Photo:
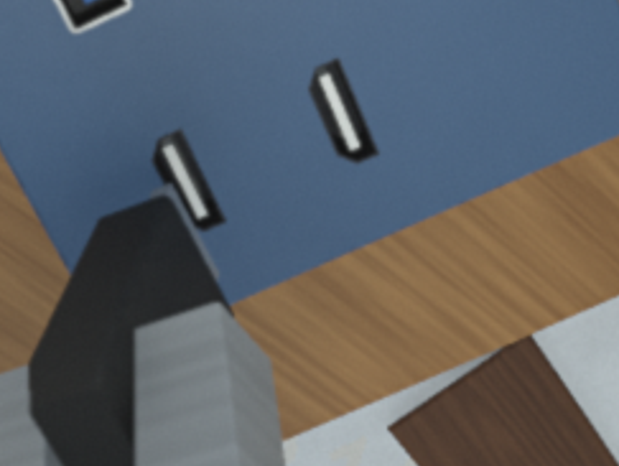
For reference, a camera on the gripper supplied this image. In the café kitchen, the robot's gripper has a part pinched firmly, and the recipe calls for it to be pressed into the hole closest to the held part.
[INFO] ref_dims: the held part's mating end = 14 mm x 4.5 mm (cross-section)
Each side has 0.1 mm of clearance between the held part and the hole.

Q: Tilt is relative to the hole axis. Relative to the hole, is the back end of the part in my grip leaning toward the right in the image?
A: No

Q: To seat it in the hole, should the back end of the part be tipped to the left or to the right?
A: right

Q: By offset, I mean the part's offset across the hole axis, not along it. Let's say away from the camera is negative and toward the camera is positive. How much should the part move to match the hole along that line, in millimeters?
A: +3 mm

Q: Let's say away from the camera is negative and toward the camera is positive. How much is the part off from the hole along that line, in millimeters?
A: -3 mm

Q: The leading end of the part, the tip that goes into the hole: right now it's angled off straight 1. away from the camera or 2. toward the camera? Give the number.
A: 2

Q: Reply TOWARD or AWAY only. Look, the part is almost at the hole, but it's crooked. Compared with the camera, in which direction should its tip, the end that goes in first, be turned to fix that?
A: AWAY

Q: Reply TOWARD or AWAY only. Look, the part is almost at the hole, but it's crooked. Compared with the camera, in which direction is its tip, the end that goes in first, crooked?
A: TOWARD

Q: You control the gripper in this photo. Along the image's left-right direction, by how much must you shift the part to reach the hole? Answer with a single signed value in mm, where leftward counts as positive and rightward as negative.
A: -2 mm

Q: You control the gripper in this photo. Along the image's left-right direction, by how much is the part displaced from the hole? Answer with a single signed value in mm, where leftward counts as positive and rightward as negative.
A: +2 mm
